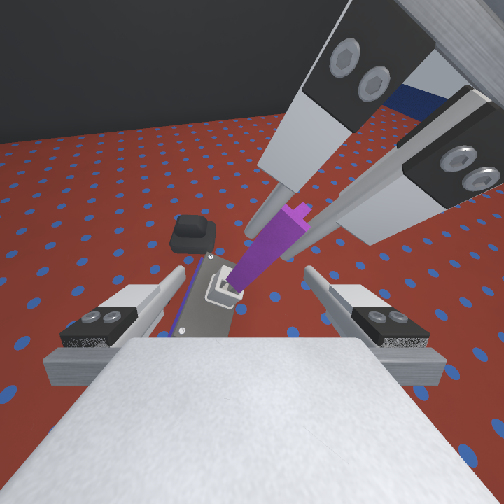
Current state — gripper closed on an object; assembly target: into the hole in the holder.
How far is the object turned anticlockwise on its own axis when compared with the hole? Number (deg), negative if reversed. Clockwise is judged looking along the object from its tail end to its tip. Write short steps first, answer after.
Across its tip, its midline runs from (231, 273) to (245, 287)
Matched to the hole, that would run from (229, 277) to (247, 283)
So it's rolled about 28° clockwise
Answer: -28

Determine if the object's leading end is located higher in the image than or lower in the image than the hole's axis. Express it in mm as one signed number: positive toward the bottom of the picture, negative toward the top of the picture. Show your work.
Tip at (238, 280), hole at (232, 281)
Gap along the axis ≈ 11.0 mm
Pushed straight in, it lands at (233, 284)
Its miss has a component of 2.6 px toward the bottom of the picture
Scale that way ≈ 1.08 px/mm
Offset = 2.6 / 1.08 = 2.4 mm
Answer: 2.4
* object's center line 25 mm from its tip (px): (250, 267)
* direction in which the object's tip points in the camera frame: [-0.36, 0.49, 0.79]
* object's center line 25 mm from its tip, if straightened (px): (252, 268)
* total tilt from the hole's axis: 3°
